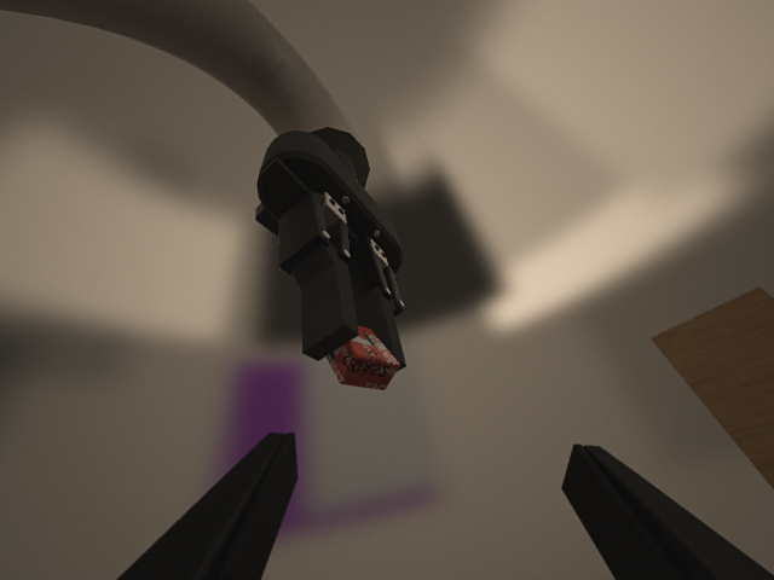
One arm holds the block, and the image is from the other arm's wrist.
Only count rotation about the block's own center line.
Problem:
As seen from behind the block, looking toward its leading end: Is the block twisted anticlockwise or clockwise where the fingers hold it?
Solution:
Clockwise

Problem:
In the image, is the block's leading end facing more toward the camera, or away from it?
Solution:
Toward

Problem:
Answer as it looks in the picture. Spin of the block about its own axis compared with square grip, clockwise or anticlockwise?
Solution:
Anticlockwise
